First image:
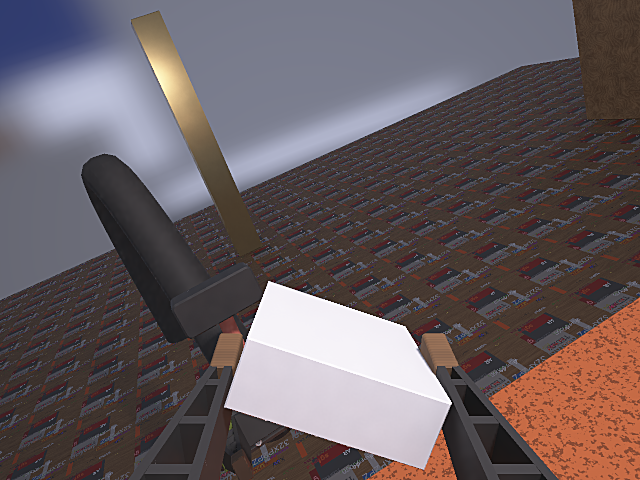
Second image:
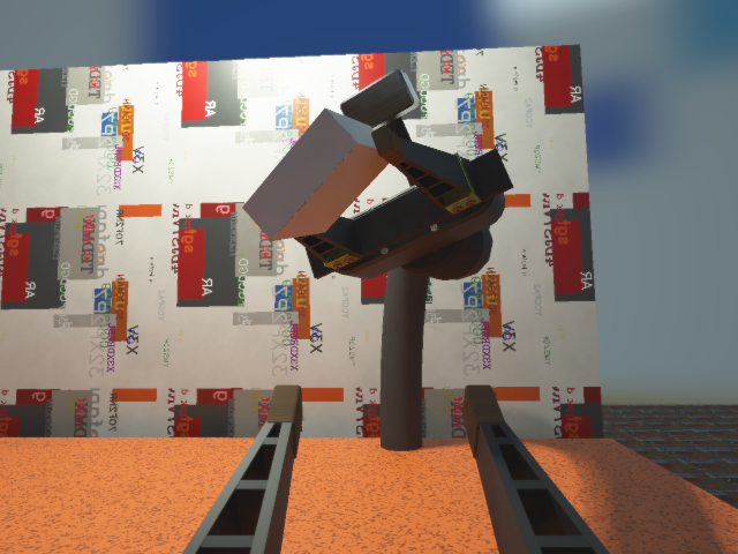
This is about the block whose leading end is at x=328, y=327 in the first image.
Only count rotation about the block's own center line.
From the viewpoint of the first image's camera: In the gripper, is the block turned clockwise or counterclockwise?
clockwise
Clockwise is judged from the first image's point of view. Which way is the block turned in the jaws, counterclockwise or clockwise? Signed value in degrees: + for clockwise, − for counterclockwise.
18.9
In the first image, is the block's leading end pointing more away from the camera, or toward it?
away
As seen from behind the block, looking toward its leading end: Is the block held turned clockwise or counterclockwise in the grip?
clockwise
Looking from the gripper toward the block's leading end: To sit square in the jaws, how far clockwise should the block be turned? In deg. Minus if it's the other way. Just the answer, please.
-18.9
